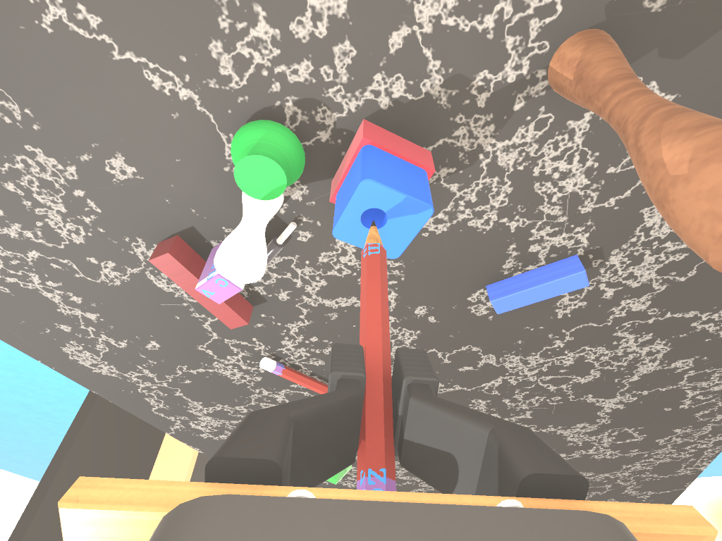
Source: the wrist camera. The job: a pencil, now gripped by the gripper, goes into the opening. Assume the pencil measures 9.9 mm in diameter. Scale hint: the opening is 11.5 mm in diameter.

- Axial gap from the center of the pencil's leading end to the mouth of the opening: 0.2 mm
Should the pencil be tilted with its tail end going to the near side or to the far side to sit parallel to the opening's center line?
Near side
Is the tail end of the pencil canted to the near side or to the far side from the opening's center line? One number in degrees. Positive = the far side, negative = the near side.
2.8
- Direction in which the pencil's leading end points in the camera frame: [0.01, -0.75, 0.66]
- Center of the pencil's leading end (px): (373, 221)
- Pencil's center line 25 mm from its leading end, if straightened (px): (373, 262)
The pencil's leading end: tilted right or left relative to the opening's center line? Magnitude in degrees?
0.0°
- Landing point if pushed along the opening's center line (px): (373, 221)
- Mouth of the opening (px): (373, 219)
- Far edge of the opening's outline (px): (374, 229)
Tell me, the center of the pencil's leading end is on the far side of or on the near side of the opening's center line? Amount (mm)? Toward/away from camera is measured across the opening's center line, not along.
1.3 mm to the far side
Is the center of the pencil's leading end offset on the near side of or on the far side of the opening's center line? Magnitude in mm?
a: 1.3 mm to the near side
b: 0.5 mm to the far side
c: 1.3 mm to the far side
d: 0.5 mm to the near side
c
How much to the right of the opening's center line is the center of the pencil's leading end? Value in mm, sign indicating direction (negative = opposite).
-0.2
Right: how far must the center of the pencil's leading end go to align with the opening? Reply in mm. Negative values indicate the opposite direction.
0.2
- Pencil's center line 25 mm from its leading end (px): (373, 265)
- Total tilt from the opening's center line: 2.8°
